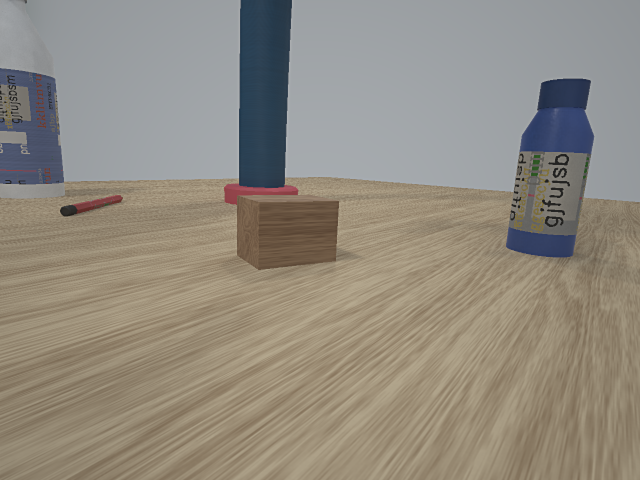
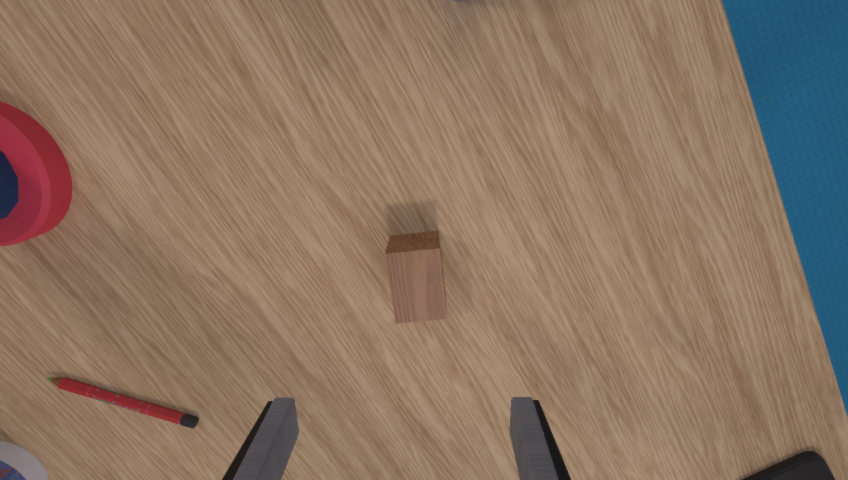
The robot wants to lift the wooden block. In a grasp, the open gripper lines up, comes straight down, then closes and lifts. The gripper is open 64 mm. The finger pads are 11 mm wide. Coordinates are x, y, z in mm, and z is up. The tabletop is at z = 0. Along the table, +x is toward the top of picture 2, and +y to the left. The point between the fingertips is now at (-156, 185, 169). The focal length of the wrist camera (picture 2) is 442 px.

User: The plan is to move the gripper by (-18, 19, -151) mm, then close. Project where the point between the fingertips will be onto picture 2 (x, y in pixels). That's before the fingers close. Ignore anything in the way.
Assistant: (388, 273)

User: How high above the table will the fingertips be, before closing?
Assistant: 19 mm

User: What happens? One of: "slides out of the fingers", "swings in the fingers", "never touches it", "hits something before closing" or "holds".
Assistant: hits something before closing

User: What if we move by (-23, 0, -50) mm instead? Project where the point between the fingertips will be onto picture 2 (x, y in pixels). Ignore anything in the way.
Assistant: (411, 378)

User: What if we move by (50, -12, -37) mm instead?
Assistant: (442, 221)
